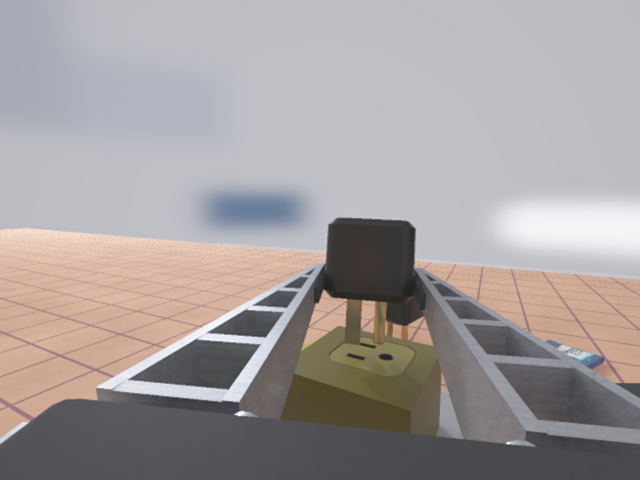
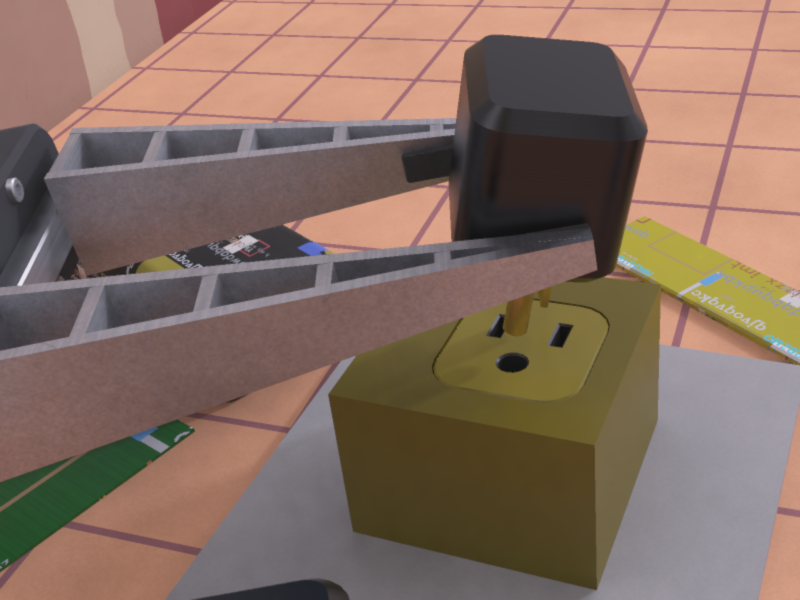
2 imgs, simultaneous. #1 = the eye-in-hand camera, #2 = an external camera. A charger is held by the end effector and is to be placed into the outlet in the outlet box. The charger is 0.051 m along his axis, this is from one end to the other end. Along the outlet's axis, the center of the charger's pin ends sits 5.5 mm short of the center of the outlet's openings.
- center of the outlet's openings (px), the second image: (521, 345)
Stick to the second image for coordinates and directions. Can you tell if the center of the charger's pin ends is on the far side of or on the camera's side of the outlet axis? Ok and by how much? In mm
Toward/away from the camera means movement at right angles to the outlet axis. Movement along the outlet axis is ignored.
3.5 mm to the far side
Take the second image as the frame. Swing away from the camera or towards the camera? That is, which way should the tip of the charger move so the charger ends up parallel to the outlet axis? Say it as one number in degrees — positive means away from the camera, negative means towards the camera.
-1.7
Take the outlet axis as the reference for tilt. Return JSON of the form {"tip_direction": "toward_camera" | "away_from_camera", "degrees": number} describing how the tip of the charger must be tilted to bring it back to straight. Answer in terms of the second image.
{"tip_direction": "toward_camera", "degrees": 1.7}
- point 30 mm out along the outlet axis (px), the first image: (374, 284)
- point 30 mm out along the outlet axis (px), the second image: (514, 212)
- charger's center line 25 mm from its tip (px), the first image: (367, 282)
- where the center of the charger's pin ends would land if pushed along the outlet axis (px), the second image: (514, 335)
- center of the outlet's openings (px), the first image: (372, 353)
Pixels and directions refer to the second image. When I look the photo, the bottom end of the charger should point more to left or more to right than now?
right
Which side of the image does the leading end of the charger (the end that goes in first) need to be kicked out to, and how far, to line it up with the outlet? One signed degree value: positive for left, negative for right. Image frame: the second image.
-10.9°
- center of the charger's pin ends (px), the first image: (364, 341)
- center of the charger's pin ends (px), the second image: (512, 312)
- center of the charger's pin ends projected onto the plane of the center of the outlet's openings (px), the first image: (364, 354)
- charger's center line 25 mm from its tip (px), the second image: (531, 203)
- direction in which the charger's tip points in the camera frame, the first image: [-0.07, 0.99, -0.08]
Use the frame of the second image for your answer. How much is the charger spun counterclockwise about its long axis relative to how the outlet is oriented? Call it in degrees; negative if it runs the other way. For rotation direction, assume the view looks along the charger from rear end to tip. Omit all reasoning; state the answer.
+22.7
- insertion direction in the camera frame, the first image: [-0.01, 1.00, 0.10]
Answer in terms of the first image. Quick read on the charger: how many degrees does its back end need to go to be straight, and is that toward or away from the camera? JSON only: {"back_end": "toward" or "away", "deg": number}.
{"back_end": "toward", "deg": 10.8}
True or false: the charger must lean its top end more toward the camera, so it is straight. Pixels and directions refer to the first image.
True
